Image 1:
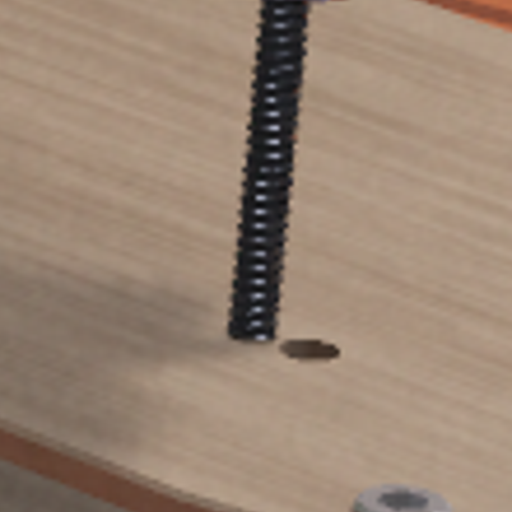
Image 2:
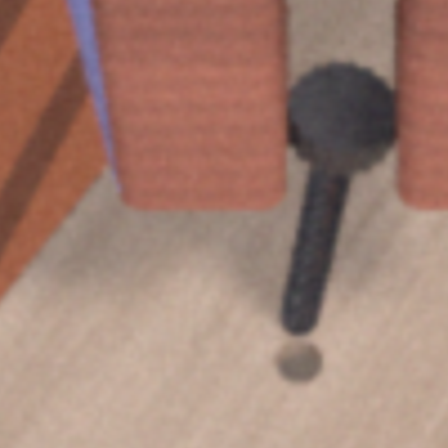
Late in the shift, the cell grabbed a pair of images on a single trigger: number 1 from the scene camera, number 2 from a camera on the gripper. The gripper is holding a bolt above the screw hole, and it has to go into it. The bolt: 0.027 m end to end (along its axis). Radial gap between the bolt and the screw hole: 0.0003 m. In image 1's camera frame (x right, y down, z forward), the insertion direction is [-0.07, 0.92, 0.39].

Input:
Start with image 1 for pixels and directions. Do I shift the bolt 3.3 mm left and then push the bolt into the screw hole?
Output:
No. That move goes the wrong way. Swing the bolt's rear end 7 degrees closer to the camera, pivoting on its tip. Shift the bolt 3.3 mm right. Then slide it straight in.
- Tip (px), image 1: [251, 337]
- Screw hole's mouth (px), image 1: [309, 350]
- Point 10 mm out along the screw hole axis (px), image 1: [323, 181]
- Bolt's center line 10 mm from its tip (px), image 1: [269, 162]
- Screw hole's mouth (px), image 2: [299, 362]
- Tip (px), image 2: [298, 320]
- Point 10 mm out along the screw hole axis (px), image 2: [296, 292]
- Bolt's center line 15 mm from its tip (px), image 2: [322, 210]
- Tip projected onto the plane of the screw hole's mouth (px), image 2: [298, 322]
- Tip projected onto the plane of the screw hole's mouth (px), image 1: [251, 342]
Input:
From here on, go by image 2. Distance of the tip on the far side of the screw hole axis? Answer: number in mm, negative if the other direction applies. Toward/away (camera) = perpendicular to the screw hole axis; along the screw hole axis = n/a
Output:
+3.3
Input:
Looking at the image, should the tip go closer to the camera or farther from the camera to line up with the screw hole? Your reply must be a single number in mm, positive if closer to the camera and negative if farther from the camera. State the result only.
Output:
+3.3
